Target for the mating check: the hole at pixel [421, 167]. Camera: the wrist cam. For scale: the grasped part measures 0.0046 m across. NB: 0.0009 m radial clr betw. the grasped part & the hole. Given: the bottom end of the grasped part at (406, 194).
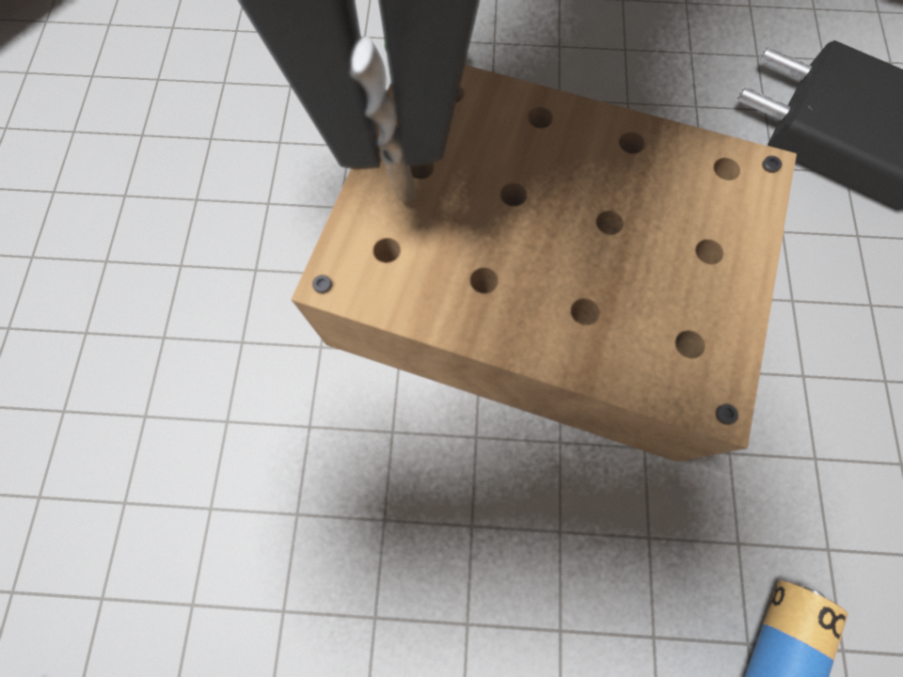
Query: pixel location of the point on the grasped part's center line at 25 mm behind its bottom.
(393, 154)
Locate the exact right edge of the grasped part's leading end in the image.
(414, 193)
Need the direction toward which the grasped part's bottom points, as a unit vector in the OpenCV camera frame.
[0.02, 0.03, 1.00]
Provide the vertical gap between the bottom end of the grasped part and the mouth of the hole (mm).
2.4
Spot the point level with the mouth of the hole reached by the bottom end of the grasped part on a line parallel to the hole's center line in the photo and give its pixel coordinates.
(407, 200)
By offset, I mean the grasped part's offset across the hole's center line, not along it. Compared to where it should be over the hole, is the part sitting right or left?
left
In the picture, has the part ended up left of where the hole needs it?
Yes
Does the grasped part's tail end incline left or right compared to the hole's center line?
Left
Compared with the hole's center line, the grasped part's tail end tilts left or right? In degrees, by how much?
3° left
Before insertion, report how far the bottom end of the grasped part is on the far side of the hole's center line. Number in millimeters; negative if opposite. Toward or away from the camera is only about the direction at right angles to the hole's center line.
-8.6
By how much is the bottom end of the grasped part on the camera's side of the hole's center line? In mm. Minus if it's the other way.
8.6
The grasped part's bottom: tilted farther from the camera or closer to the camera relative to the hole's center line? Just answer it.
Farther
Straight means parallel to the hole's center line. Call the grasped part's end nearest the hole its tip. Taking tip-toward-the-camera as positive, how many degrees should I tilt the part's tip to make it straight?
16 degrees
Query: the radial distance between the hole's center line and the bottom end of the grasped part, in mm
9.6
